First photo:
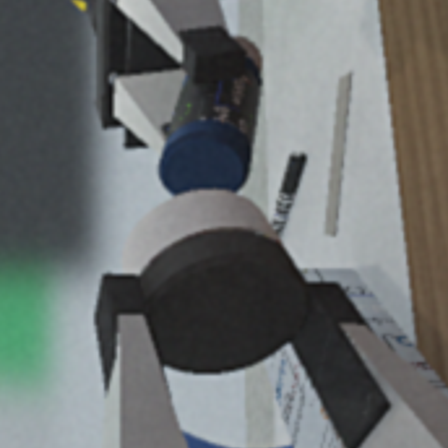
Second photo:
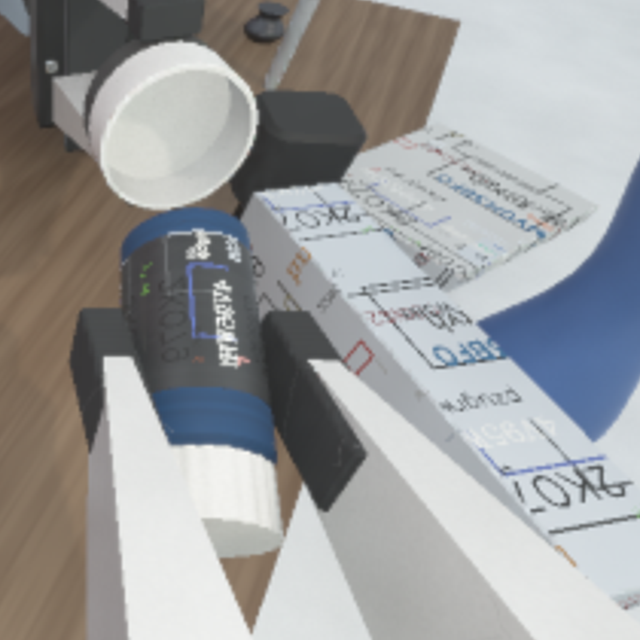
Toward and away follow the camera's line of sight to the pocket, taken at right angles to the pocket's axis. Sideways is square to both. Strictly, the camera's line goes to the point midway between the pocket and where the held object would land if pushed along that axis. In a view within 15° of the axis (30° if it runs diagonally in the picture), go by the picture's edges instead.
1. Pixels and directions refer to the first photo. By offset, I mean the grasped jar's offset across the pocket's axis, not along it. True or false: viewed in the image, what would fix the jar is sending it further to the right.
False
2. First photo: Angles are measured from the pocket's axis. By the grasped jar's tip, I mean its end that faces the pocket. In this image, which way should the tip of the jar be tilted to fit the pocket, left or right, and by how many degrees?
Right, 20 degrees
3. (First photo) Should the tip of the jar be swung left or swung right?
It should be swung right.
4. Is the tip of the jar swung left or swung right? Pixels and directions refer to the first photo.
It's swung left.
